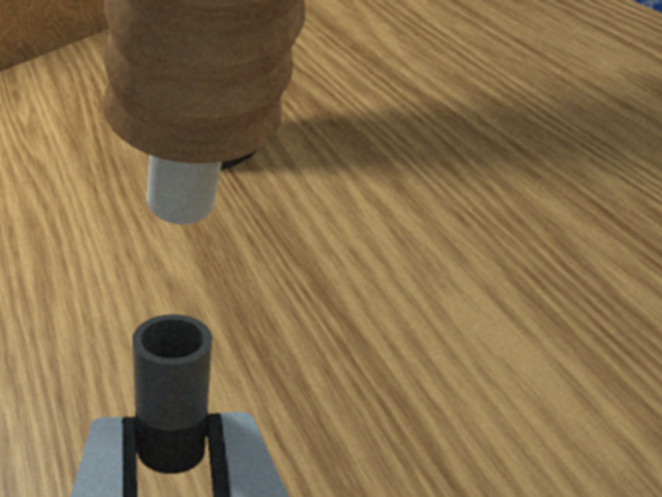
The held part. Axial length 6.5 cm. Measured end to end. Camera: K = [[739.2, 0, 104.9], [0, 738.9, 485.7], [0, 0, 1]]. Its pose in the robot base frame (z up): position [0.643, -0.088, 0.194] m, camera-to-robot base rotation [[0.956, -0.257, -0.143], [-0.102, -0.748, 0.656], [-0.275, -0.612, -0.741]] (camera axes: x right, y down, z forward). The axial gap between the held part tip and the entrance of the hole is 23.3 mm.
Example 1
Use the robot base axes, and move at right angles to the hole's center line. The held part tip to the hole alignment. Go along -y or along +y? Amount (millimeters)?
+y, 4.4 mm
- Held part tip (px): (180, 202)

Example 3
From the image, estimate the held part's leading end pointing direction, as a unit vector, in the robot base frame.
[-0.26, 0.20, -0.94]

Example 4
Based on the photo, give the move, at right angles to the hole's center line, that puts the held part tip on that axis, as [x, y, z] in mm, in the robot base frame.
[0.0, 4.4, 0.0]
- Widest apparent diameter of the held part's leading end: 68 px
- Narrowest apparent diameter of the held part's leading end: 45 px
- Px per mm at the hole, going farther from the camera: 4.3

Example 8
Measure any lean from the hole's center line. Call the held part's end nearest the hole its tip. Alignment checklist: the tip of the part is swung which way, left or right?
left

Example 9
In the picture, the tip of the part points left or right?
left
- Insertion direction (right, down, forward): [0.06, 0.65, 0.75]

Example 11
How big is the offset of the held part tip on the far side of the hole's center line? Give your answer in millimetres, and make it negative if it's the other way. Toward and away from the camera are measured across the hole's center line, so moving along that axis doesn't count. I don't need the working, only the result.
-4.4

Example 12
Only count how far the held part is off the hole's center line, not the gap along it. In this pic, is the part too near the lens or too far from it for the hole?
Too near

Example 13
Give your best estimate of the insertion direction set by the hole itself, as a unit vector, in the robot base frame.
[-0.22, 0.00, -0.98]
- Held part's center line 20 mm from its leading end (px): (201, 25)
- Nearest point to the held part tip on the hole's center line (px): (173, 184)

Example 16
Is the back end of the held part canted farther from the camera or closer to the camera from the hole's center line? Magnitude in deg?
Closer, 11°

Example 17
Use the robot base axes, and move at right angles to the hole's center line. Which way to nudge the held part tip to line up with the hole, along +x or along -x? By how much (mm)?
0.0 mm
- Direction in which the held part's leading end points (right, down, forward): [-0.01, 0.49, 0.87]
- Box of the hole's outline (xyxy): [140, 319, 203, 358]

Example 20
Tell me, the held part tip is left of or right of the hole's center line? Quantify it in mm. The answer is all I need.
Right, 0.8 mm

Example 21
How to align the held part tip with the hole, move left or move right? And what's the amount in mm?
Left, 0.8 mm
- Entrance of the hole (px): (172, 338)
